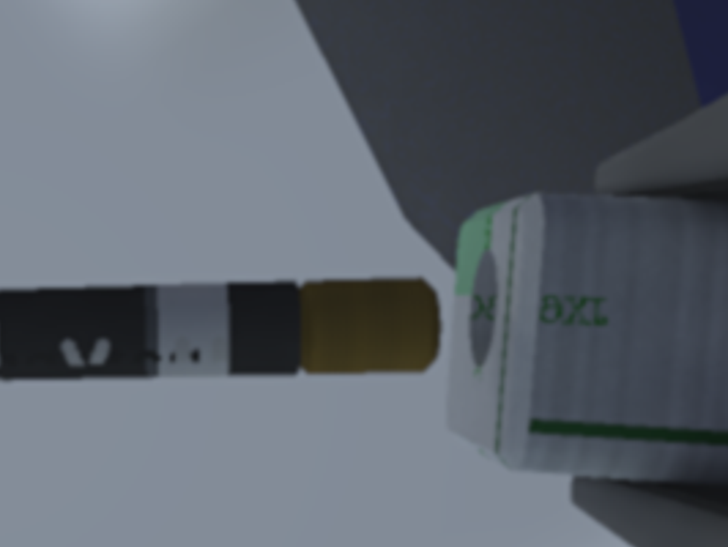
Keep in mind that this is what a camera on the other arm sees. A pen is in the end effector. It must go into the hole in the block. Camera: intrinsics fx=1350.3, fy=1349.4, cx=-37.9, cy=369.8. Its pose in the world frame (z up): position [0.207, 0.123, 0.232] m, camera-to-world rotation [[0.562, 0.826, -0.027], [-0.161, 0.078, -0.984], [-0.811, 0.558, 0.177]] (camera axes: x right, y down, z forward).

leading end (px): (433, 324)
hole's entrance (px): (483, 308)
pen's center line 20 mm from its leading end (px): (214, 329)
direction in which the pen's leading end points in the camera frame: [0.99, -0.02, -0.14]
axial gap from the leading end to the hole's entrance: 6 mm
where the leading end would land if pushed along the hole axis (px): (502, 328)

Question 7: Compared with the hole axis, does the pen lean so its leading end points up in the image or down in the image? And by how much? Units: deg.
5° up

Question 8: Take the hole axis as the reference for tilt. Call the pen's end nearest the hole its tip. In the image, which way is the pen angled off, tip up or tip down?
Tip up

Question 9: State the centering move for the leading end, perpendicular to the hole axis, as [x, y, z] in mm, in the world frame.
[-1.3, -9.0, -1.0]

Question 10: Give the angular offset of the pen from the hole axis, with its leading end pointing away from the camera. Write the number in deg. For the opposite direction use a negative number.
1

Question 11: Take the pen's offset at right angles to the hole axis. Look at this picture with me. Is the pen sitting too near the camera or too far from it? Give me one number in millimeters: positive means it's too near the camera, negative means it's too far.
+9 mm

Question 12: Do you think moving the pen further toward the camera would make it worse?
Yes

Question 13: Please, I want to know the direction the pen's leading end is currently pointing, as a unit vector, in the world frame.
[0.54, -0.03, -0.84]
